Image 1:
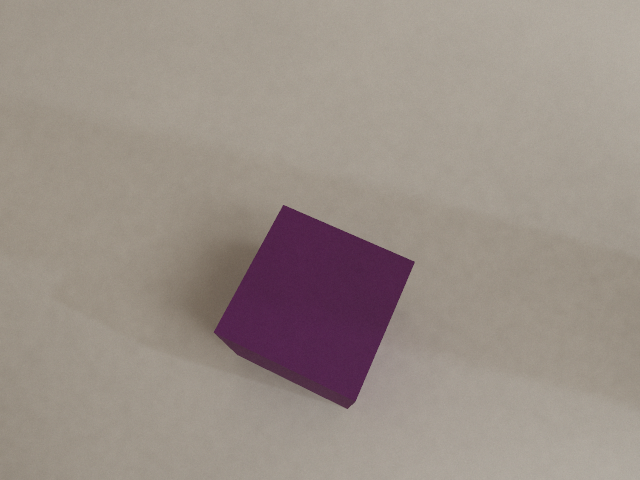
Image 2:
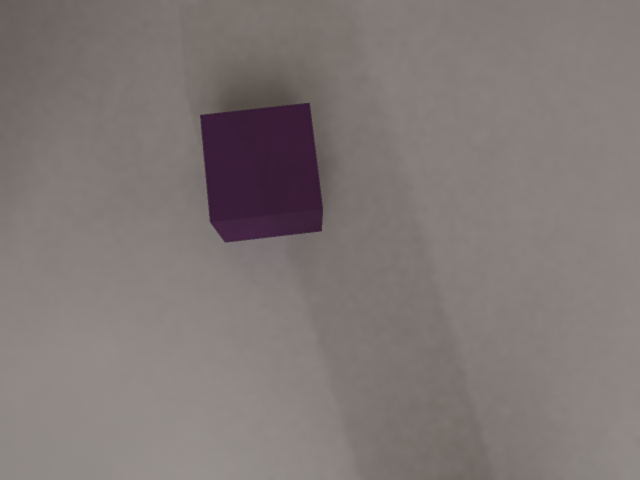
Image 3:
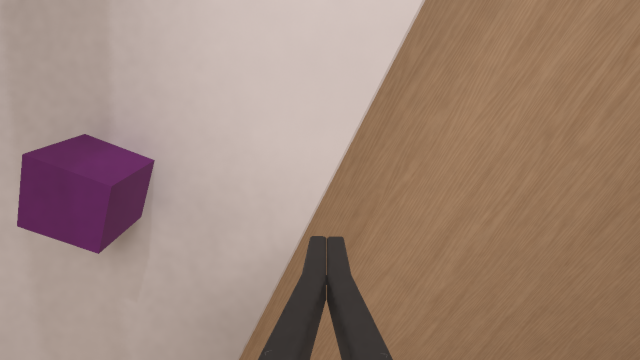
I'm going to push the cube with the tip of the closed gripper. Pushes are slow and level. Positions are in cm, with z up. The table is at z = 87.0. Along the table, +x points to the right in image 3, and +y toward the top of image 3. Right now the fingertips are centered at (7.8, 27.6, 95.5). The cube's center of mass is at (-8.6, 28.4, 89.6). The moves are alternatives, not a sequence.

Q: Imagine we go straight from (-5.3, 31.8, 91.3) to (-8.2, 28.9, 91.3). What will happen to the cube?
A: It slides along with almost no turn.

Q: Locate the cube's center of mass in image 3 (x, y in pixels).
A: (91, 190)

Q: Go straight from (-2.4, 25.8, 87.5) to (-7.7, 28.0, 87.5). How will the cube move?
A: It slides along with almost no turn.
